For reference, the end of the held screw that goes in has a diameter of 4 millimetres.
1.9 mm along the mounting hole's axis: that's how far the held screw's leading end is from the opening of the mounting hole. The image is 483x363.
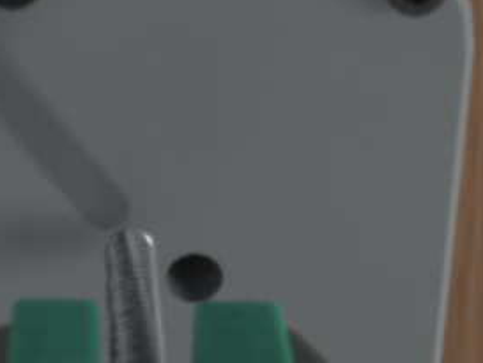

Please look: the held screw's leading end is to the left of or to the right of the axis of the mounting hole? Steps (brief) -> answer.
Leading end at (129, 248), mounting hole at (194, 278)
Gap along the axis ≈ 1.9 mm
Pushed straight in, it lands at (128, 233)
Its miss has a component of 61.4 px to the left
Scale that way ≈ 12.31 px/mm
Offset = 61.4 / 12.31 = 5.0 mm
Answer: left
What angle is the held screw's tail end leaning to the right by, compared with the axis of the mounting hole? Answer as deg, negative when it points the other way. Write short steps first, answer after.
Leading end at (129, 248)
10 mm back along its center line: (135, 336)
If it were straight, that would be at (135, 336)
The difference has a component of 0.0 px to the right
At about 13.76 px/mm, that's 0.0 / 13.76 = 0.0 mm
Its tail end leans asin(0.0 / 10) = 0° that way
Answer: 0
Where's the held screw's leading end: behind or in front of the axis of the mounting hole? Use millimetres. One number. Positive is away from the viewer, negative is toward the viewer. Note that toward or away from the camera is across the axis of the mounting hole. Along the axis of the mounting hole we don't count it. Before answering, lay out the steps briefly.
Leading end at (129, 248), mounting hole at (194, 278)
Gap along the axis ≈ 1.9 mm
Pushed straight in, it lands at (128, 233)
Its miss has a component of 50.6 px toward the viewer
Scale that way ≈ 10.62 px/mm
Offset = 50.6 / 10.62 = 4.8 mm
Answer: -4.8
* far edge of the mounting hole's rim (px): (196, 302)
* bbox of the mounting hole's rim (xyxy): [165, 253, 222, 302]
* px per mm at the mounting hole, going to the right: 12.3
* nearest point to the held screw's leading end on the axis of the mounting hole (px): (196, 293)
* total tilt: 0°
